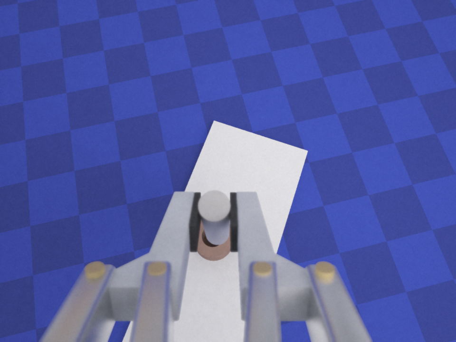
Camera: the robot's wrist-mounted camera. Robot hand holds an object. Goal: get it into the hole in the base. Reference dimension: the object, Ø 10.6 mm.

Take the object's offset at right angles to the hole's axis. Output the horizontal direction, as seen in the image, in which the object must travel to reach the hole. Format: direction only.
left

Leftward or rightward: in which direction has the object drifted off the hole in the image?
Rightward

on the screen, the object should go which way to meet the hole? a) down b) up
b

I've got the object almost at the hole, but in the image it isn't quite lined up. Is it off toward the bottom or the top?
bottom

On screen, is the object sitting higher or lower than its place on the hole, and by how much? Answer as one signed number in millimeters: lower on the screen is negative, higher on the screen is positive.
-2 mm
